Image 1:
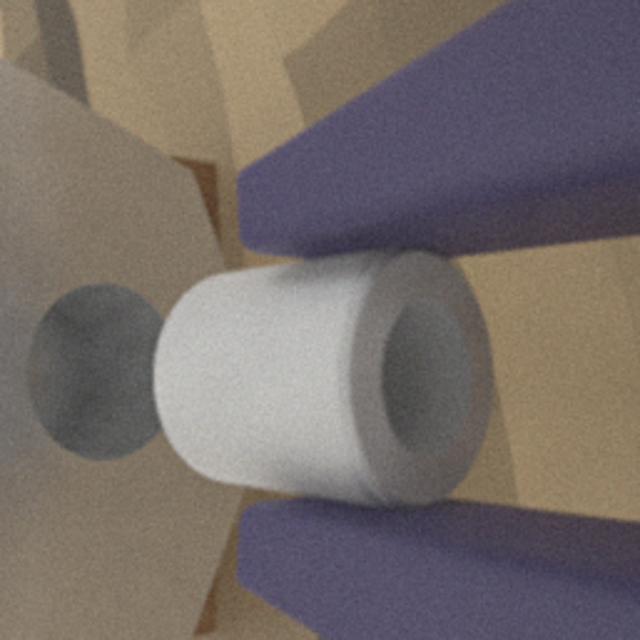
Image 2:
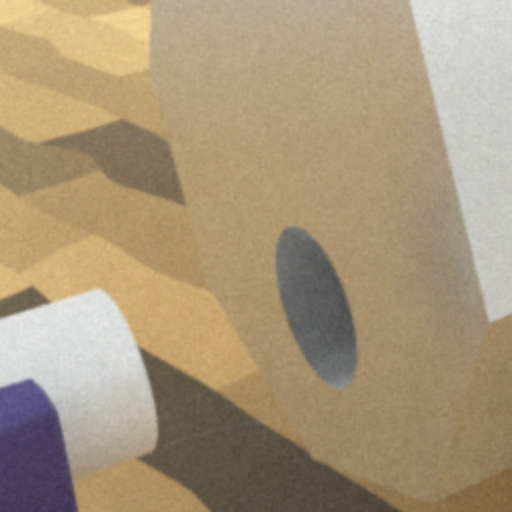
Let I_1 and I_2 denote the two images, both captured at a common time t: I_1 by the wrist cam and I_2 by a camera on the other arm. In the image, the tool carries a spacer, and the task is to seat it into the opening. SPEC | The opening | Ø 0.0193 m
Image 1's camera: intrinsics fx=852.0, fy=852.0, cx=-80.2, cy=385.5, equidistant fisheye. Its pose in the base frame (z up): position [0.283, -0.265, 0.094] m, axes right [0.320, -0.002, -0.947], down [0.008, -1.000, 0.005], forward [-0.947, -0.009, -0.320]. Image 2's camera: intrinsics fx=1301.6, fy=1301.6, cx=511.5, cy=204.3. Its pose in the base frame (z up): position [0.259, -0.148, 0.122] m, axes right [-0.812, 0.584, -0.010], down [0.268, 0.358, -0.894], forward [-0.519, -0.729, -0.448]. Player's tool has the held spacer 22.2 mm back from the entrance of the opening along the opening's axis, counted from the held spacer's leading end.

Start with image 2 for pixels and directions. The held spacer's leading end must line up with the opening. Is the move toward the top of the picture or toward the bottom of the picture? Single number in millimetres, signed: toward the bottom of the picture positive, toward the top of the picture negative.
0.4
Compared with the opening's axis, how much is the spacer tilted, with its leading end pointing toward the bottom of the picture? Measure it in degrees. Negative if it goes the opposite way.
0
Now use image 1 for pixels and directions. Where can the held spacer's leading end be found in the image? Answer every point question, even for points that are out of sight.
[238, 377]
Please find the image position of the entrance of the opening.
[106, 371]
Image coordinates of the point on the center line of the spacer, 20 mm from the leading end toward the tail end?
[421, 378]
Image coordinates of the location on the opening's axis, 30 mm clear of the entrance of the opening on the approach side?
[300, 369]
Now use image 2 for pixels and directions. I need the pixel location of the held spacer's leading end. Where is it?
[122, 371]
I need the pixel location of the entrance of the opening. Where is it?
[314, 307]
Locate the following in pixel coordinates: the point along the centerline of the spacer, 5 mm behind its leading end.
[75, 387]
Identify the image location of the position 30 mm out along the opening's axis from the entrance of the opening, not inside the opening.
[50, 399]
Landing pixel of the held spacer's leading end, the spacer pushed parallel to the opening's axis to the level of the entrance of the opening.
[311, 305]
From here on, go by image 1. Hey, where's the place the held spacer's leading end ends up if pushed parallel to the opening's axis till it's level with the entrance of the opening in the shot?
[106, 377]
